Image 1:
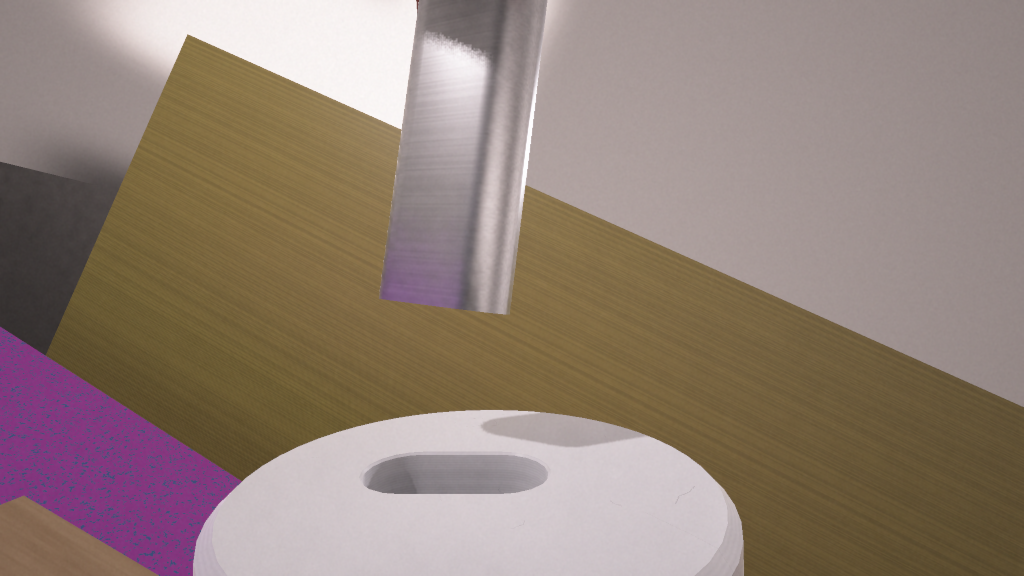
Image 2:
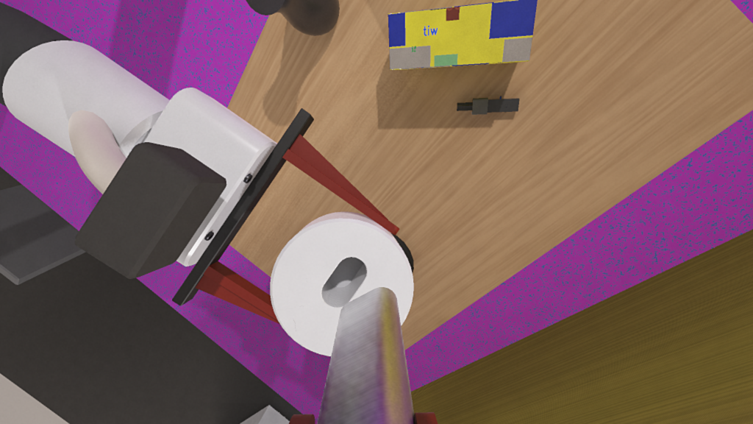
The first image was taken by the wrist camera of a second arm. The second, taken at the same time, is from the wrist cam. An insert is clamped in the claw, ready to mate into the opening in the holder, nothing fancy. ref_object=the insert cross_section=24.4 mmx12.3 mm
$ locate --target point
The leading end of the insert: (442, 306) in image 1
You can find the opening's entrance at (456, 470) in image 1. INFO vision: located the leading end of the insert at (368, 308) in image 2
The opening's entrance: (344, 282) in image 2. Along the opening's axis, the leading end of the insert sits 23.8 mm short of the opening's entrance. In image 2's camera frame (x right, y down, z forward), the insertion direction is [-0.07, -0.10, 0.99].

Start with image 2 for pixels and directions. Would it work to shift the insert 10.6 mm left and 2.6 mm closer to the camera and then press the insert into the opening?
Not yet. Swing the insert's rear end 3° right and 6° closer to the camera, pivoting on its tip. Twist it 25° counterclockwise, as seen from its rear end. Then make that move, and push it straight in.
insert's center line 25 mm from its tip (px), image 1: (460, 164)
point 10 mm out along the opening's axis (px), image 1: (456, 400)
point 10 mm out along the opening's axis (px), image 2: (343, 290)
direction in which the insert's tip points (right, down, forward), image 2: [-0.01, -0.21, 0.98]
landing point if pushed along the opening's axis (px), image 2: (366, 287)
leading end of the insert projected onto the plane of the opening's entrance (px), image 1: (441, 446)
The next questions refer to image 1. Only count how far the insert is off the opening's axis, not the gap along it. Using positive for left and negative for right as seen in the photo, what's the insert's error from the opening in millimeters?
+2.3 mm
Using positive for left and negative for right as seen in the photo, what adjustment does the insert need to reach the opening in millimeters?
-2.3 mm
